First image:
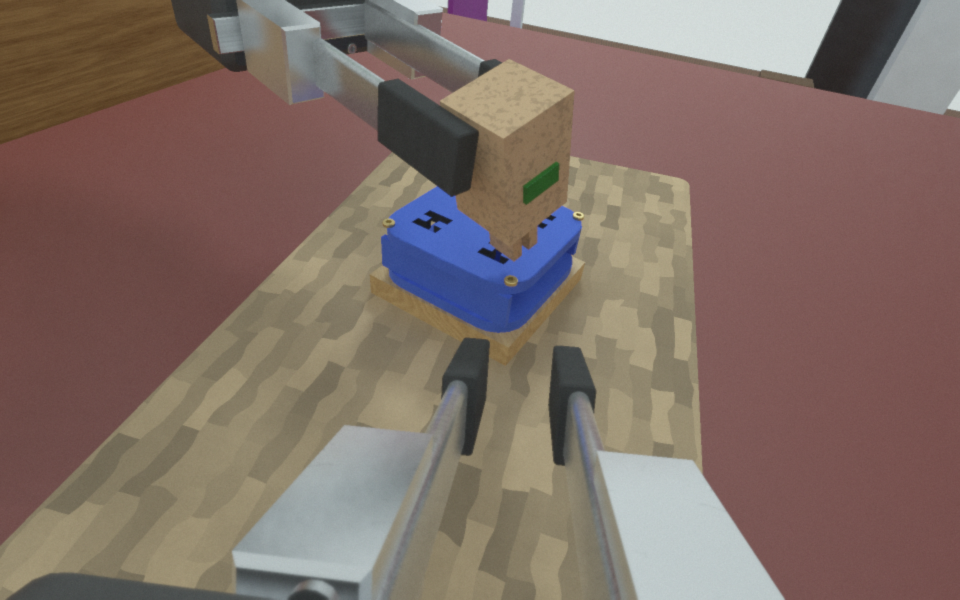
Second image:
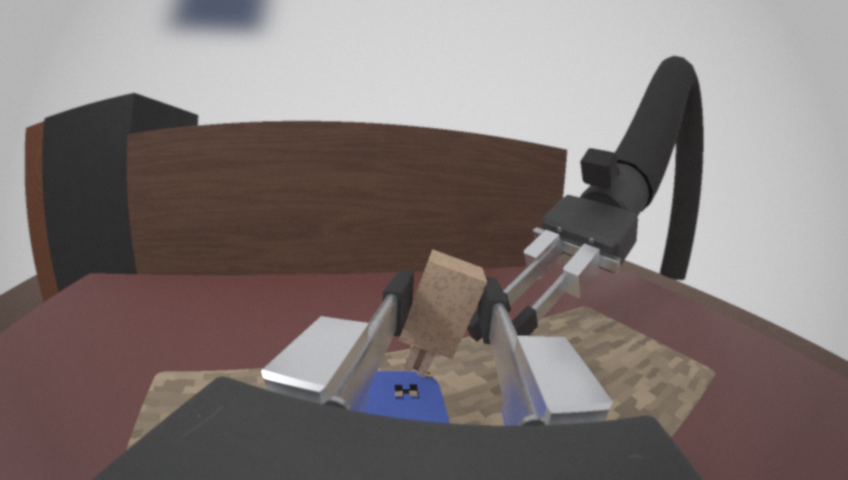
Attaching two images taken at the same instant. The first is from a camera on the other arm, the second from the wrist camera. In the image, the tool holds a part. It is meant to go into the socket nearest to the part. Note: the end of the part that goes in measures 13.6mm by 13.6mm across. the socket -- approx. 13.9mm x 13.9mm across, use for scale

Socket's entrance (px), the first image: [498, 251]
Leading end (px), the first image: [513, 244]
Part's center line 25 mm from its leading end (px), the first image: [511, 200]
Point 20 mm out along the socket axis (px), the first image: [503, 211]
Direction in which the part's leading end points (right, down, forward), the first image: [0.08, 0.59, 0.80]
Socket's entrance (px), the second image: [406, 391]
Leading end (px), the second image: [415, 367]
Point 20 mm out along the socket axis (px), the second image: [407, 365]
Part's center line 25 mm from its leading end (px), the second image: [429, 334]
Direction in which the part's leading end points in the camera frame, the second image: [-0.34, 0.92, 0.20]
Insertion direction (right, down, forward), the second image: [-0.06, 0.97, 0.24]
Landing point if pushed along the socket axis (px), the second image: [414, 381]
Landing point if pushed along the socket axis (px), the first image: [510, 265]
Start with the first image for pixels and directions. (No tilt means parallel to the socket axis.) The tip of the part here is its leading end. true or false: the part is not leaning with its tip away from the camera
false
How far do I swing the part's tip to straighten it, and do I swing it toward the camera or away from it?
14°, toward the camera
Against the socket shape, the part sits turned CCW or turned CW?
CW
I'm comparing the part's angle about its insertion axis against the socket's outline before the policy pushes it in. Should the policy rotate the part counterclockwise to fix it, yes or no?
Yes.
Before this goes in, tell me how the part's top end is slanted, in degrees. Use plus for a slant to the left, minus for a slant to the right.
+8°
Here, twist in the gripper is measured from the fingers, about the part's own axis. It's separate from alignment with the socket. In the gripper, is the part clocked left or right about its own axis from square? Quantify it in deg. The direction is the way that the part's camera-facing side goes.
0°
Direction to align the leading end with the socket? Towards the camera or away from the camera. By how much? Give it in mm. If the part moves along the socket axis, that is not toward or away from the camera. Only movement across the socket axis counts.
9 mm away
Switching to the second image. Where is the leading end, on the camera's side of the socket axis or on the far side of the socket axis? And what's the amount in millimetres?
10 mm to the far side
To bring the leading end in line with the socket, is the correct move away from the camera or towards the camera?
Towards
